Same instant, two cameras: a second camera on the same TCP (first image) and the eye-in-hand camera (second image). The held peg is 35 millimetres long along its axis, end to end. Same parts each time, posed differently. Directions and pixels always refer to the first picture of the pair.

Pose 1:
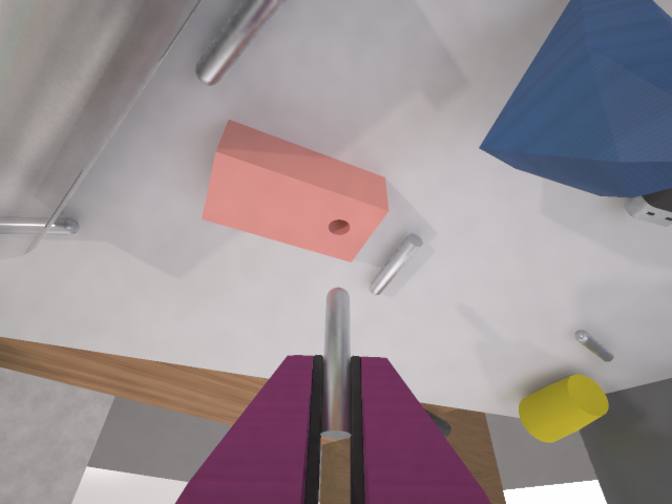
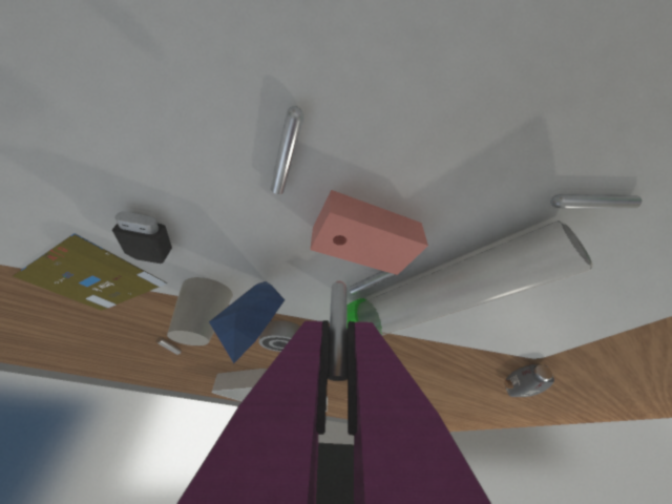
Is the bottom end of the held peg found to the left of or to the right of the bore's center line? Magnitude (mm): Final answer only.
0 mm
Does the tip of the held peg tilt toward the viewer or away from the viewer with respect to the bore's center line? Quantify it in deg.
0 deg
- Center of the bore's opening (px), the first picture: [339, 227]
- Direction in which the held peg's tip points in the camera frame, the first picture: [0.02, -0.76, 0.65]
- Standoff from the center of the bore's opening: 22 mm

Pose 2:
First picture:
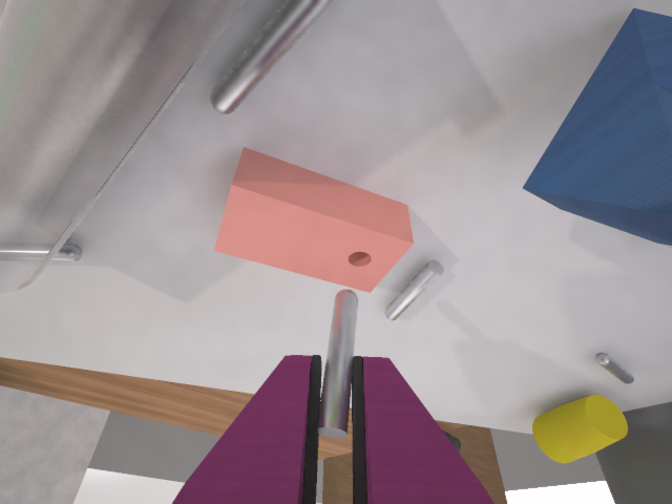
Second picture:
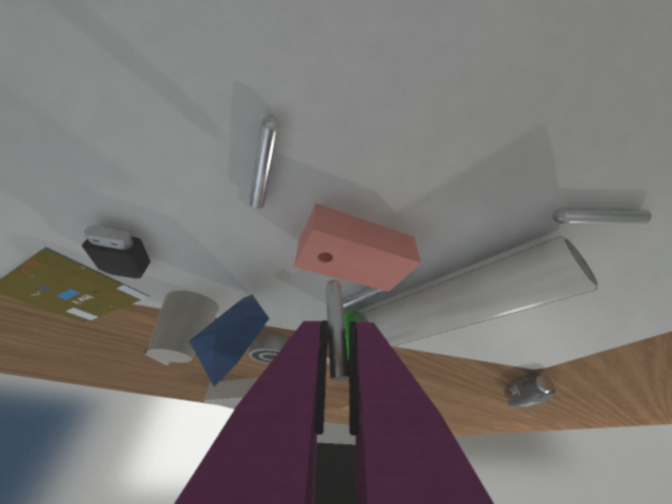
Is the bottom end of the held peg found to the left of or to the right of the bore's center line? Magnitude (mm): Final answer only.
Left, 3 mm
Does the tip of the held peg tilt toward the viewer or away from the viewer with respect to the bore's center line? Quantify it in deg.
Away, 3 deg
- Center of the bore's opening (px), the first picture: [359, 259]
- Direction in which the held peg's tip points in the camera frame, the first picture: [0.11, -0.72, 0.68]
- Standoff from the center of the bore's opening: 11 mm

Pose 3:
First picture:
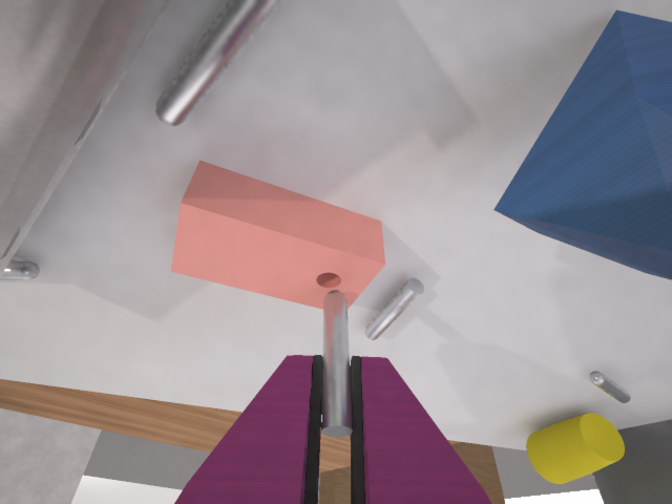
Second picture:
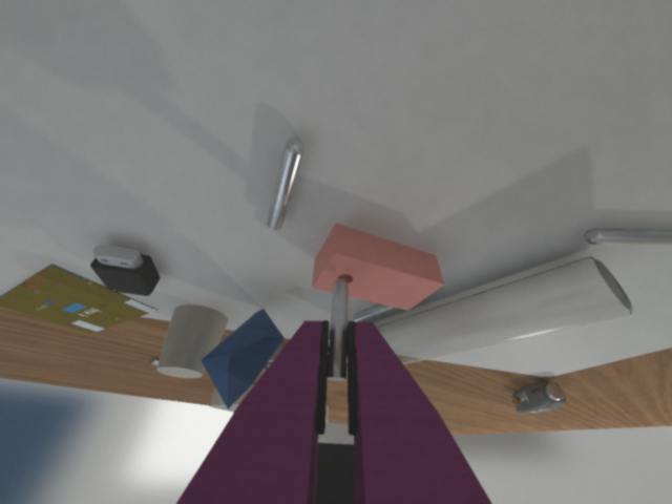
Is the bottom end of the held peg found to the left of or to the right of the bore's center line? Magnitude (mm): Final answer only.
Right, 2 mm
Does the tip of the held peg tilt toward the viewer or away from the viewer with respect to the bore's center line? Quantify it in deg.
Away, 4 deg
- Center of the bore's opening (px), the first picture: [328, 280]
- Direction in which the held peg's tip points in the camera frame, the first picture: [-0.01, -0.70, 0.71]
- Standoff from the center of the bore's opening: 2 mm

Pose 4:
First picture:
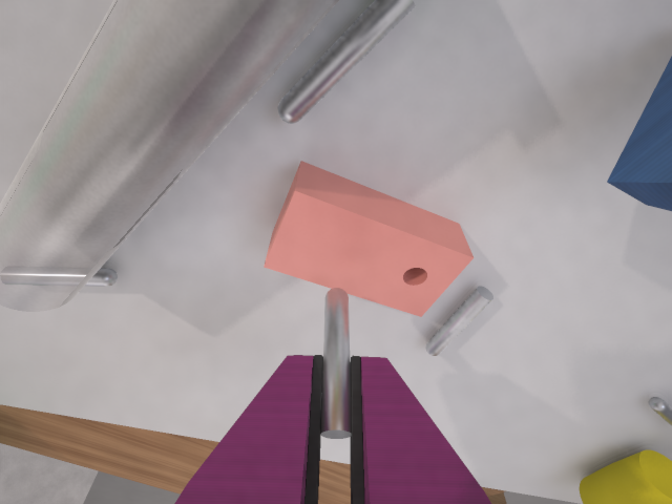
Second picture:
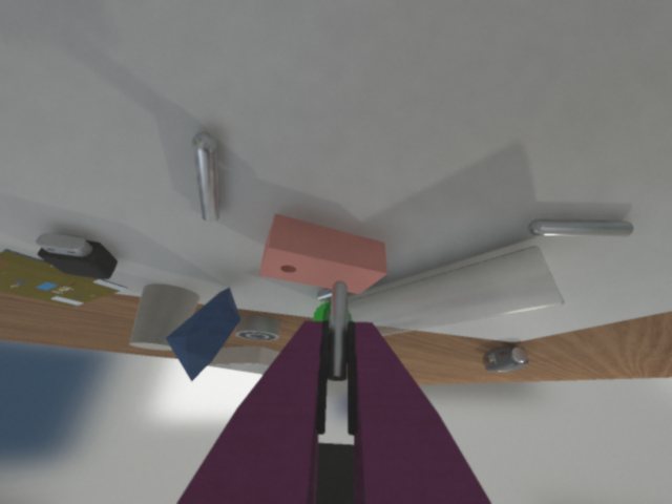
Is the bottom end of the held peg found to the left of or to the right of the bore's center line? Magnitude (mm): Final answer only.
Left, 21 mm
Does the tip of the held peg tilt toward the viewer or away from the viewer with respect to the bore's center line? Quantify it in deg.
Toward, 9 deg
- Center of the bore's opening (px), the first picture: [415, 276]
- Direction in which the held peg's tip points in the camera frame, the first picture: [0.01, -0.75, 0.66]
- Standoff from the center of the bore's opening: 5 mm

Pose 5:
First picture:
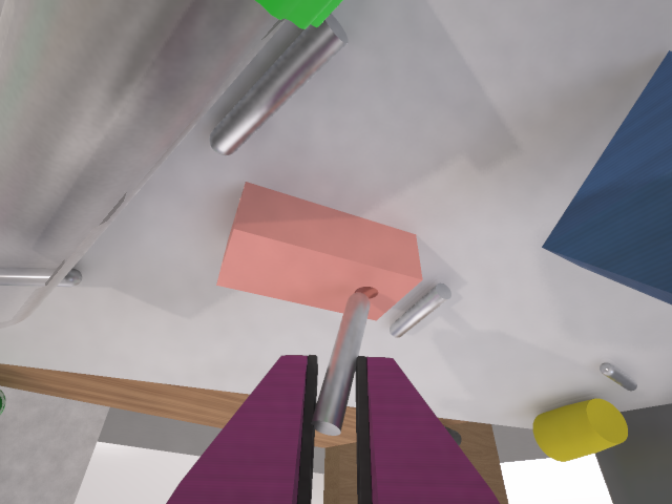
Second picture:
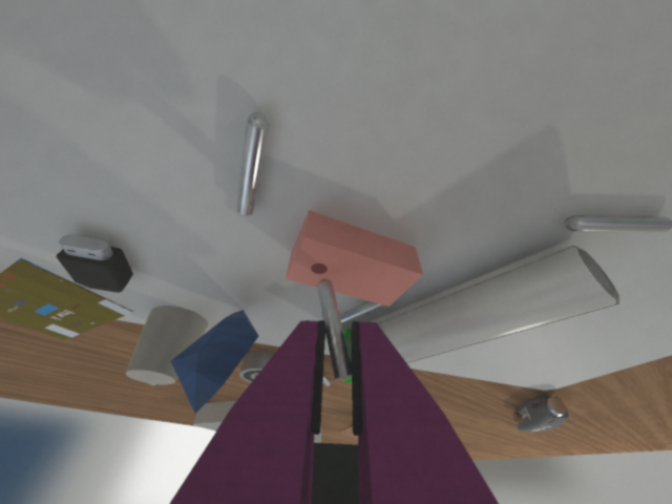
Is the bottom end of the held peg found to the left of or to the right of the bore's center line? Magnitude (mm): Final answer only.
Left, 2 mm
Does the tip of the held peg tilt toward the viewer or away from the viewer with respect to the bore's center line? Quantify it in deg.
Away, 11 deg
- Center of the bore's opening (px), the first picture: [366, 292]
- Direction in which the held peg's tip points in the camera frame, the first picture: [0.25, -0.66, 0.71]
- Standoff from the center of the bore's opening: 3 mm
